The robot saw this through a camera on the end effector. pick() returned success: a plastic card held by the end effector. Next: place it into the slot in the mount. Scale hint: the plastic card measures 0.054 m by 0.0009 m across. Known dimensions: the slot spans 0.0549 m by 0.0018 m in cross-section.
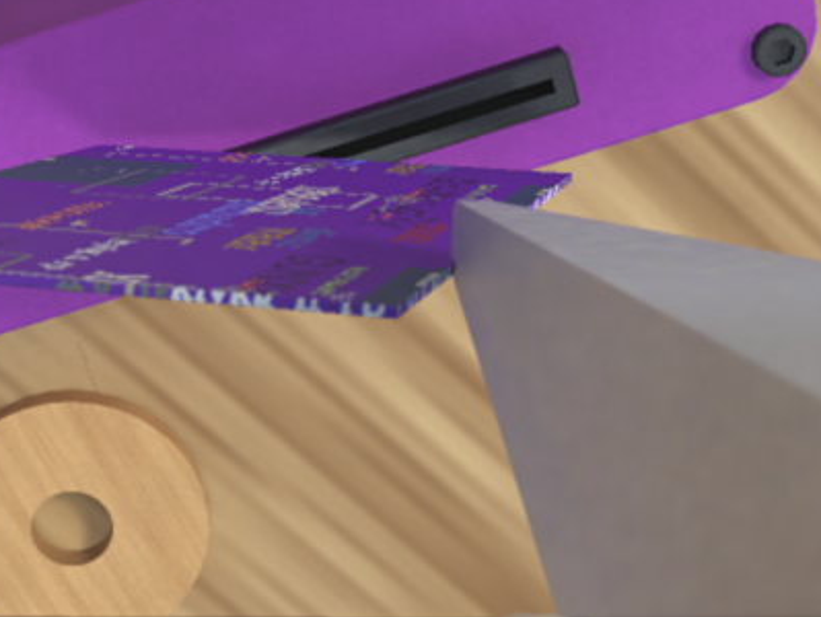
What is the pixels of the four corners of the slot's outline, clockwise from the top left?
(104, 218), (548, 79), (551, 94), (109, 232)
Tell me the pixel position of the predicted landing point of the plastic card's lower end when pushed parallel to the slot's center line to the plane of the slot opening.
(319, 138)
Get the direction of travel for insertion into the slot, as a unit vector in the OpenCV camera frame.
[-0.01, -0.33, 0.94]
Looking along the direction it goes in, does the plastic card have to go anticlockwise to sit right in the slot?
Yes
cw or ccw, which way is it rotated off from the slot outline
cw
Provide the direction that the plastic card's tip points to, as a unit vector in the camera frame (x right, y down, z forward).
[0.33, -0.17, 0.93]
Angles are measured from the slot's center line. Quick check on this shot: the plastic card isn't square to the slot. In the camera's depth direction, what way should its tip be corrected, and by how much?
Toward the camera, 15°
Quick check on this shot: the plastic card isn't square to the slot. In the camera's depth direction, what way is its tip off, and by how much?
Away from the camera, 15°
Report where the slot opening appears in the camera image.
(325, 156)
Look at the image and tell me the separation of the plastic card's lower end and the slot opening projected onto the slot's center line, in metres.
0.0105
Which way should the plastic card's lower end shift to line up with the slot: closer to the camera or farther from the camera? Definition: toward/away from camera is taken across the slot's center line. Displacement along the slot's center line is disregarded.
Farther
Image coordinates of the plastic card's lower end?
(327, 162)
